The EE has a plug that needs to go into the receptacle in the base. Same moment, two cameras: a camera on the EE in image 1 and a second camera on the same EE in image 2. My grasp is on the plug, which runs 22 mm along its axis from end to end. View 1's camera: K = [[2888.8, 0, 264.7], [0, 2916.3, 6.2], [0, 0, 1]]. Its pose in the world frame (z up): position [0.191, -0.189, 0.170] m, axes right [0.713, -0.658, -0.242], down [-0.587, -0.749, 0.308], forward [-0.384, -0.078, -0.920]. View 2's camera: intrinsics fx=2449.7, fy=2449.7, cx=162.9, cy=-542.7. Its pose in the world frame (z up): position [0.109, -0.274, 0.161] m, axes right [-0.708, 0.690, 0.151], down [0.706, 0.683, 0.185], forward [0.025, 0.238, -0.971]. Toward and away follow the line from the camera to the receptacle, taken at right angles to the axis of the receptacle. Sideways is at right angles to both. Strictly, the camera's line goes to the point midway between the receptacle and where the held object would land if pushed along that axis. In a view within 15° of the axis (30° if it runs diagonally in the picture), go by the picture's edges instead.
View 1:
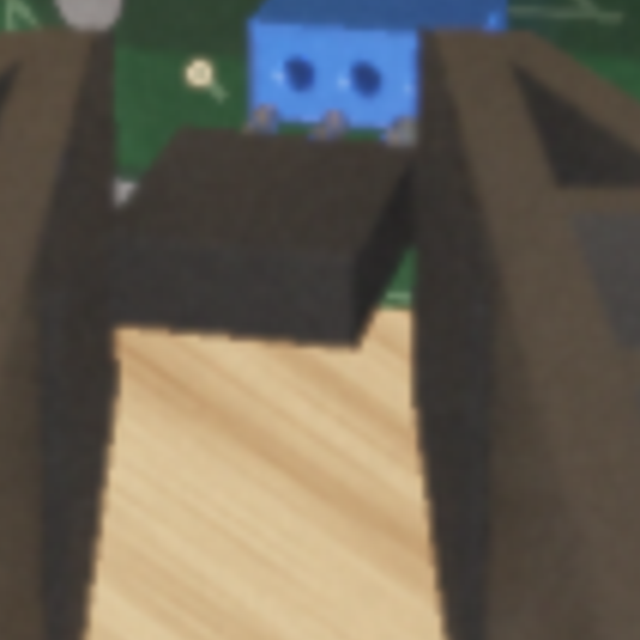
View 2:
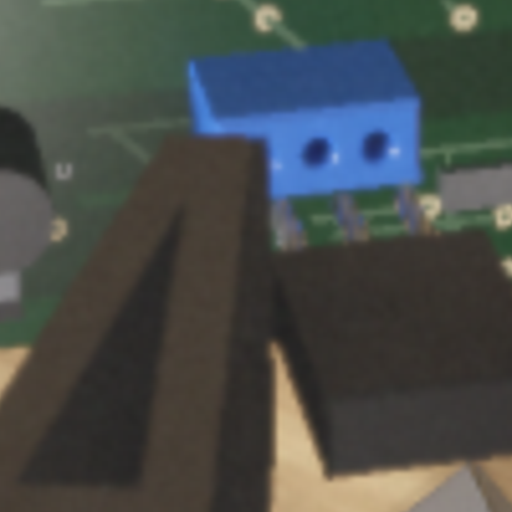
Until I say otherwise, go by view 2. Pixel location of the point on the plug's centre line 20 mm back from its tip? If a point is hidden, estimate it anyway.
(436,407)
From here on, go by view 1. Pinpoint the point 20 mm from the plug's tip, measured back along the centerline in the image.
(234,279)
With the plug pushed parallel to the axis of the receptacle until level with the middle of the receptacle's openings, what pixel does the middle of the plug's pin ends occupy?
(361,80)
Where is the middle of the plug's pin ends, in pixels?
(336,121)
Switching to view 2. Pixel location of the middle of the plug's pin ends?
(343,204)
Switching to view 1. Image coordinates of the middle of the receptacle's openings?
(361,80)
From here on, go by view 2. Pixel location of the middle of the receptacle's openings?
(319,154)
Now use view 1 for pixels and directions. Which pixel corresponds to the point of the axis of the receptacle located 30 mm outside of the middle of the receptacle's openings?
(212,317)
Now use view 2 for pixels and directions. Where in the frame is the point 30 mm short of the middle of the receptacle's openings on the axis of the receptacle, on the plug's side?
(458,454)
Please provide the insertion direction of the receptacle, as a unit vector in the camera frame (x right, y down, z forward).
[-0.15, -0.19, 0.97]
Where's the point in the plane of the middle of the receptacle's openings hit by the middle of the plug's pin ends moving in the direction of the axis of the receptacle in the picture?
(319,153)
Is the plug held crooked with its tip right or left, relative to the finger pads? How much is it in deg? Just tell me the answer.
Left, 14°
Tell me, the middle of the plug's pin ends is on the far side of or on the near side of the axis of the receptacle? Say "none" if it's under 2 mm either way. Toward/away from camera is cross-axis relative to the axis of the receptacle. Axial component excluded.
none
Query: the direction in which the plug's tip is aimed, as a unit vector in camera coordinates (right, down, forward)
[-0.15, -0.19, 0.97]
